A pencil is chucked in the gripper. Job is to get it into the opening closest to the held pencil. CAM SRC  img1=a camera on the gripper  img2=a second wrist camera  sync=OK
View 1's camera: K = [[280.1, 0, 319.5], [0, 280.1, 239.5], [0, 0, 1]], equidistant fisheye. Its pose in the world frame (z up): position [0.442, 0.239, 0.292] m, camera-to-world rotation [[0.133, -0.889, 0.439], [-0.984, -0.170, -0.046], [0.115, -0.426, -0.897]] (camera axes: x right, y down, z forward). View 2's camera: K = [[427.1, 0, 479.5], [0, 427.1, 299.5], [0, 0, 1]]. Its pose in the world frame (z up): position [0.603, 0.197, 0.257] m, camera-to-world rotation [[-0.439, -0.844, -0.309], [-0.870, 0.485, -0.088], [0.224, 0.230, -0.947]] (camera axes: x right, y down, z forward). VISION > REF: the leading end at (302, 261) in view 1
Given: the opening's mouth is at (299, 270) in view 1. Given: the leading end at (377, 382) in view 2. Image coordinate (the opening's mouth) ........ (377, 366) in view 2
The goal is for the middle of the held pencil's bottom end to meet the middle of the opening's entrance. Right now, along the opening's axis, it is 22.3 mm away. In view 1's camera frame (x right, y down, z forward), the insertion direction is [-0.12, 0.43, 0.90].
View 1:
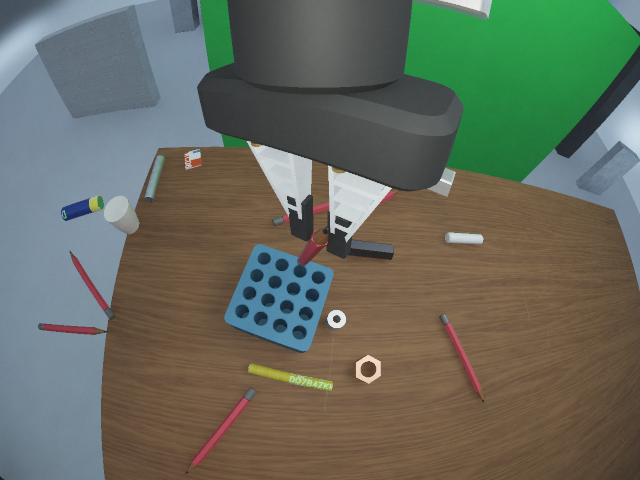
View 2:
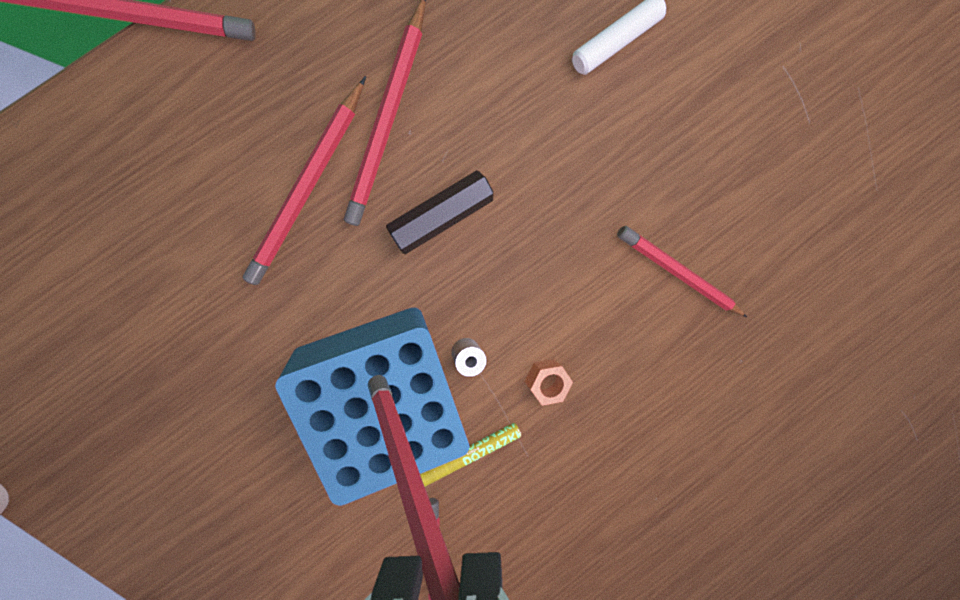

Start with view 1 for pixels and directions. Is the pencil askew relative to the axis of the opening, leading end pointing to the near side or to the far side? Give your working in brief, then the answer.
If it were straight, the pencil would be seen about 21° from end-on
It's seen about 8° from end-on
Its rear end leans 21 - 8 = 13° to the near side, so its leading end points to the far side
Answer: Far side

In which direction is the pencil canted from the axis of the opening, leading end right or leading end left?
Left

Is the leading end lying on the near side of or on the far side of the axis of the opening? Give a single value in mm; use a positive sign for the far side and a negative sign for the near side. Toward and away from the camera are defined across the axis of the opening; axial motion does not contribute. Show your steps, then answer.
View 1: leading end at (302, 261), opening at (299, 270)
View 2: leading end at (377, 382), opening at (377, 366)
Let g be the gap along the axis, d the offset away from view 1's camera, and s the offset to the right in view 1
s ≈ 0.5 mm
In view 1 it looks 8.2 mm out along the axis: 0.33 g + 0.94 d = 8.2
In view 2 it looks 7.3 mm out along the axis: 0.37 g - 0.79 d - 0.48 s = 7.3
Solving: g = 22.3 mm, d = 0.9 mm
Answer: 0.9

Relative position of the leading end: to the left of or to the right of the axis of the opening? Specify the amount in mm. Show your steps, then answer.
Leading end at (302, 261), opening at (299, 270)
Gap along the axis ≈ 22.3 mm
Pushed straight in, it lands at (300, 270)
Its miss has a component of 0.6 px right
Scale that way ≈ 1.07 px/mm
Offset = 0.6 / 1.07 = 0.6 mm
Answer: Right, 0.6 mm
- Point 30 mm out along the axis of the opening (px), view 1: (301, 259)
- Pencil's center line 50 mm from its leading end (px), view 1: (308, 253)
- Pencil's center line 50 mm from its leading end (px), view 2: (401, 456)
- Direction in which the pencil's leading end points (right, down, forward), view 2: [-0.38, -0.39, 0.84]
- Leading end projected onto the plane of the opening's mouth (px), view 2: (377, 364)

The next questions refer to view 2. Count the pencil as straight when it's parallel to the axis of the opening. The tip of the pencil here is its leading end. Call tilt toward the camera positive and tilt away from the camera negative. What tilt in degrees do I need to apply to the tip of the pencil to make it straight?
-10°

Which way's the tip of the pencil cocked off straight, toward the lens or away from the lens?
Toward
